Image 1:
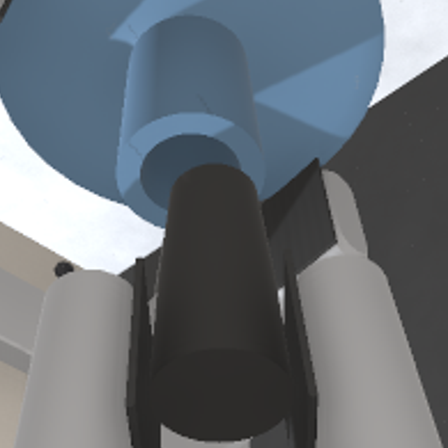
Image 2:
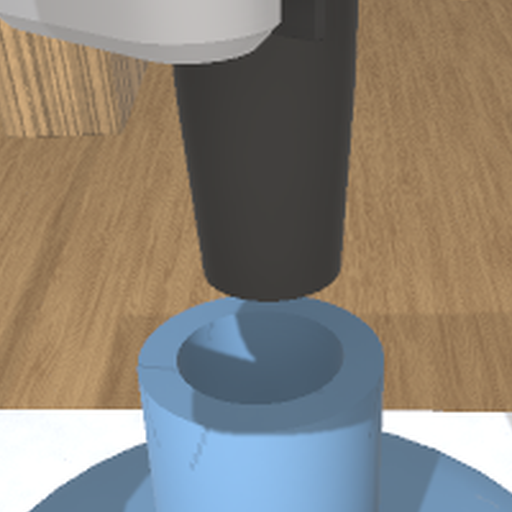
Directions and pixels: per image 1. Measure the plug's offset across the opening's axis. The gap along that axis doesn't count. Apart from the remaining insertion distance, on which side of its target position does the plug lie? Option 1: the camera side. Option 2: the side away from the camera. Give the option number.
1
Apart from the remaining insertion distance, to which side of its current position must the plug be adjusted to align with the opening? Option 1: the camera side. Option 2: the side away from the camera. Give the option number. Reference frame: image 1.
2
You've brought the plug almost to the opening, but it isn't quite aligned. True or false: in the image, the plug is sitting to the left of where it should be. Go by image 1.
False
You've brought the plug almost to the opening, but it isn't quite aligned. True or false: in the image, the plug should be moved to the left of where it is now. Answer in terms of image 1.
True
